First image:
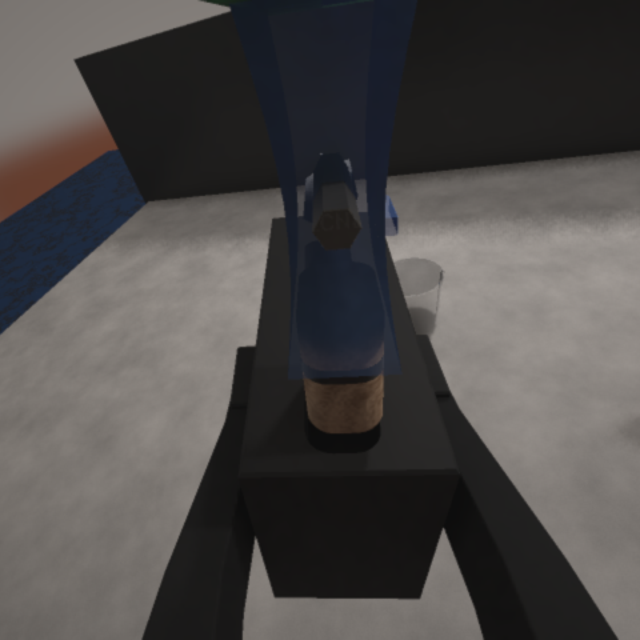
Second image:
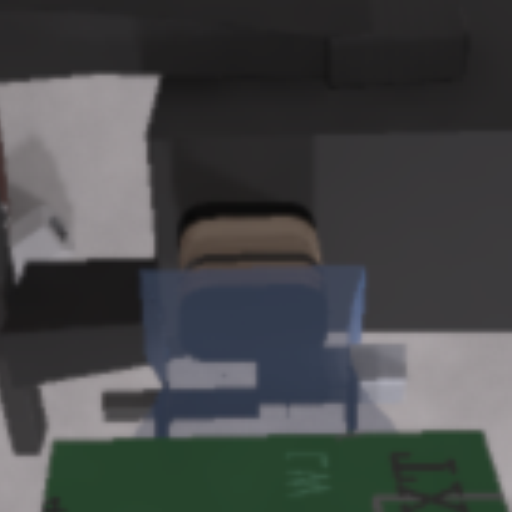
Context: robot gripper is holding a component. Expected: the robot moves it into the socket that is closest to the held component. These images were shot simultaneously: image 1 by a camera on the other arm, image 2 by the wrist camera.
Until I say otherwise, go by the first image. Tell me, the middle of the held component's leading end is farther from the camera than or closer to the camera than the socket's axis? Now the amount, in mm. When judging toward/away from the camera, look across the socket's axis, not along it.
0.4 mm farther
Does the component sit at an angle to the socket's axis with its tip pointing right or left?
Right
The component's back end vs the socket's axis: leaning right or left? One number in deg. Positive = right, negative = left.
-2
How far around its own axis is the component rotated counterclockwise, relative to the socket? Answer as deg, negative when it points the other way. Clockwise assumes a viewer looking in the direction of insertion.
-1
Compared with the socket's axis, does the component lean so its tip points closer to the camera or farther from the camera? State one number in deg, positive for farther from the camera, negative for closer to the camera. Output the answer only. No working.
-4
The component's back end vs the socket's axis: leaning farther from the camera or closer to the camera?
Farther
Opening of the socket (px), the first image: (340, 402)
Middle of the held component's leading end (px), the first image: (343, 390)
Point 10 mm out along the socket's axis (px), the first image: (339, 364)
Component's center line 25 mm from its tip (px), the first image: (336, 265)
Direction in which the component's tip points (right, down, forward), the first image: [0.12, 0.82, 0.57]
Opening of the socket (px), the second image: (246, 240)
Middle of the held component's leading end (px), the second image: (248, 253)
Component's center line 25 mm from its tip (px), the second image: (254, 343)
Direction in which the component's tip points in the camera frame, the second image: [0.03, -0.63, 0.77]
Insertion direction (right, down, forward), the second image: [0.11, -0.66, 0.75]
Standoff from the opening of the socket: 3.0 mm
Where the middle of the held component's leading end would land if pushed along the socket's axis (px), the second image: (248, 243)
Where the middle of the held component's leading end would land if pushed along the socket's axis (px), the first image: (343, 400)
